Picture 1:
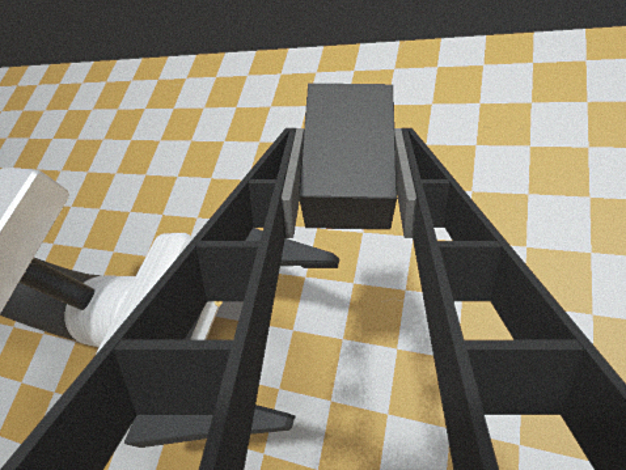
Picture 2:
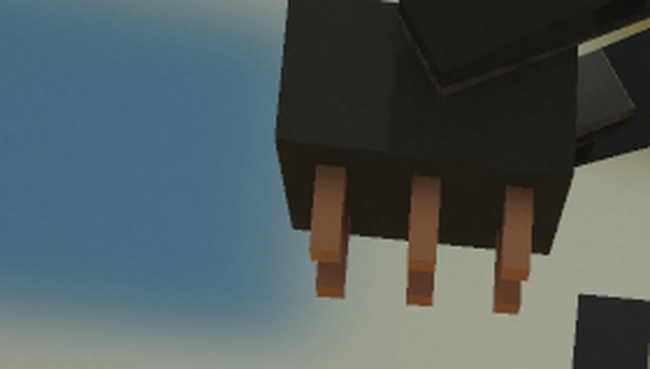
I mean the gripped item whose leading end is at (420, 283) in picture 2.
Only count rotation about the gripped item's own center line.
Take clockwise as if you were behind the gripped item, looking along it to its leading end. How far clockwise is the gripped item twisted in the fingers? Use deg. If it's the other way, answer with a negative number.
1

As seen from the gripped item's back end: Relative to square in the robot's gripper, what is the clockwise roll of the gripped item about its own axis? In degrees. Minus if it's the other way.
1
